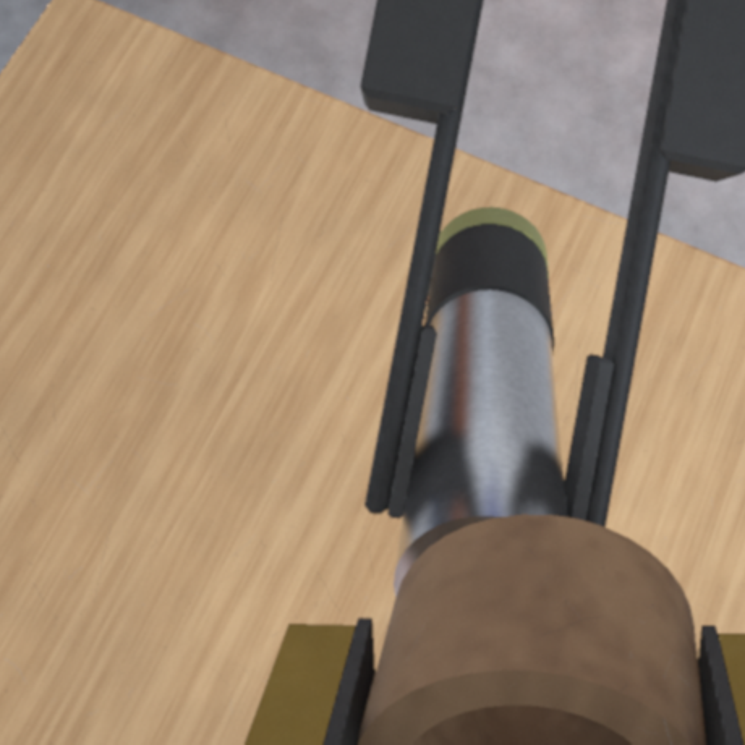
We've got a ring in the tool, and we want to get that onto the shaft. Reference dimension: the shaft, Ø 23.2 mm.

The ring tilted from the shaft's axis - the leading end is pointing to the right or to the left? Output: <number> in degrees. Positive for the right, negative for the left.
+6
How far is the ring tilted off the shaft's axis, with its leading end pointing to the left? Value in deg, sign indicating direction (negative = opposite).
-6
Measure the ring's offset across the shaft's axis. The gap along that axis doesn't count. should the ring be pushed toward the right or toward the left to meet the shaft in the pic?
toward the left
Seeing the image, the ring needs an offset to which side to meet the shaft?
The left
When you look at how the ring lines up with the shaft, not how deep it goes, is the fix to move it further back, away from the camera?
Yes
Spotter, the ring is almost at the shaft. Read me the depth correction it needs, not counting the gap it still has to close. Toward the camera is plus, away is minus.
-1.4 mm
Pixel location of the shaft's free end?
[483, 585]
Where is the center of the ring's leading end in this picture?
[542, 629]
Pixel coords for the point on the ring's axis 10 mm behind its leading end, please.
[536, 700]
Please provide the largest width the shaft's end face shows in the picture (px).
179
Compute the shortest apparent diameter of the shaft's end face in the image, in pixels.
132
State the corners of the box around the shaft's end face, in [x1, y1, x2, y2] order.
[393, 515, 572, 648]
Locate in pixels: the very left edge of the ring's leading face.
[394, 620]
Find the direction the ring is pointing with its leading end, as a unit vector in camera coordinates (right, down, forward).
[0.07, -0.45, 0.89]
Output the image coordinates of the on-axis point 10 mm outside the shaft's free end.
[482, 647]
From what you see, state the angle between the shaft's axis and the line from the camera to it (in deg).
45
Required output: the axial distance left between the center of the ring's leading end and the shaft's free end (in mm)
8.7
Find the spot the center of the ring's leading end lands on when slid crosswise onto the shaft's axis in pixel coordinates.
[482, 639]
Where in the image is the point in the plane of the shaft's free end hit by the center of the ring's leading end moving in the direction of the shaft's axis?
[540, 575]
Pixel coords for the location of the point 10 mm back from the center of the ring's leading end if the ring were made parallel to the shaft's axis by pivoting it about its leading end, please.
[546, 700]
